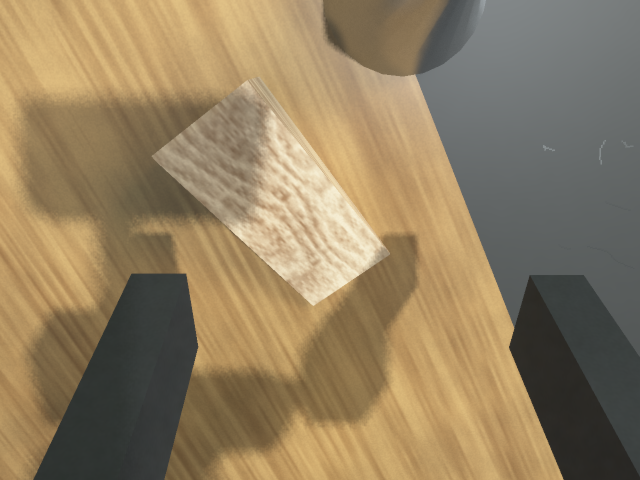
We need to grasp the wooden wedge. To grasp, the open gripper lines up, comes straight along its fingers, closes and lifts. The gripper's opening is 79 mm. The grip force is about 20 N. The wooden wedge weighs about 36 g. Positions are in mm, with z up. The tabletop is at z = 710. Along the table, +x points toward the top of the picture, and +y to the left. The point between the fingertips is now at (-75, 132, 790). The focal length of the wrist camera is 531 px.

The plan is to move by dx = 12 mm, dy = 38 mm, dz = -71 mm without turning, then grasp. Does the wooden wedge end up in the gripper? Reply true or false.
false
